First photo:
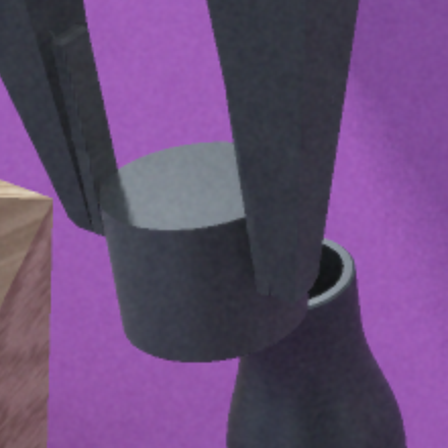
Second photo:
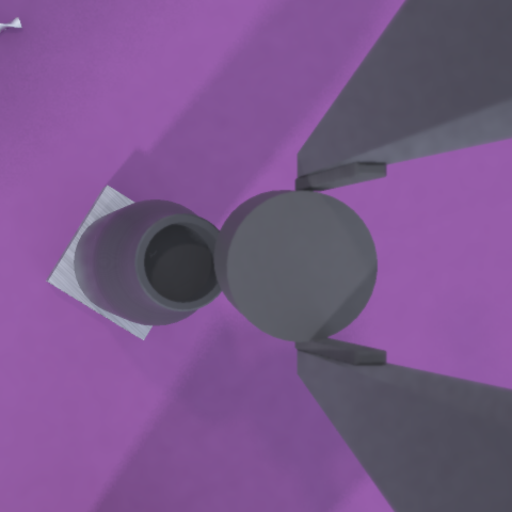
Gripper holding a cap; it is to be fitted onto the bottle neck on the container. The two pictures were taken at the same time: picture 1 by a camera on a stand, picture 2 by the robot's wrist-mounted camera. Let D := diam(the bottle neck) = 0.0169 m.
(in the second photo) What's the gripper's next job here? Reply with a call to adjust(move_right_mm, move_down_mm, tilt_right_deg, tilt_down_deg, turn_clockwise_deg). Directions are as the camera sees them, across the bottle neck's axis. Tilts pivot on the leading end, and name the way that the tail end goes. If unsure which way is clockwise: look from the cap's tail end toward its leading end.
adjust(-16.0, 0.8, 6, -5, 0)
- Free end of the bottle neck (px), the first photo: (291, 271)
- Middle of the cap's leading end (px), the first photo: (216, 313)
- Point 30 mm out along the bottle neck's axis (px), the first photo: (263, 75)
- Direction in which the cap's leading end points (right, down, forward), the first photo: [0.06, 0.87, 0.49]
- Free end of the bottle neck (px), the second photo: (183, 262)
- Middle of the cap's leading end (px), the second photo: (281, 258)
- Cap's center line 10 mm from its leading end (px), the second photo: (292, 262)
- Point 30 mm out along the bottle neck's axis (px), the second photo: (223, 262)
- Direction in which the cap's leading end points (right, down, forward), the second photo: [-0.04, -0.08, 1.00]
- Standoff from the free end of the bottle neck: 4.4 mm
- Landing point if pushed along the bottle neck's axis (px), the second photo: (274, 258)
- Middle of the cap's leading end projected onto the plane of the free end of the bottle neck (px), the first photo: (221, 341)
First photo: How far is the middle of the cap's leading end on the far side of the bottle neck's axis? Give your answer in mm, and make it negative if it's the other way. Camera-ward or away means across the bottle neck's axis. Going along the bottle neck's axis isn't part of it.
-12.2
